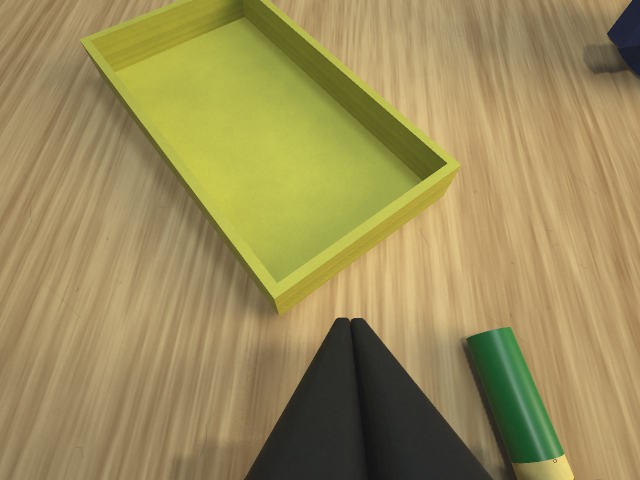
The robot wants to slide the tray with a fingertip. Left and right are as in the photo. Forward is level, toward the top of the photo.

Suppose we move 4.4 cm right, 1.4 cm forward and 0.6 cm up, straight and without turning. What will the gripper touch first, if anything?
Nothing

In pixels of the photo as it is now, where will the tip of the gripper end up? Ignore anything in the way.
(475, 286)

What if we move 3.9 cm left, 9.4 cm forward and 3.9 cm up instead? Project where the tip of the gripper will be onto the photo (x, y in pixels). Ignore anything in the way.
(241, 41)

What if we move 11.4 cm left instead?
(7, 329)
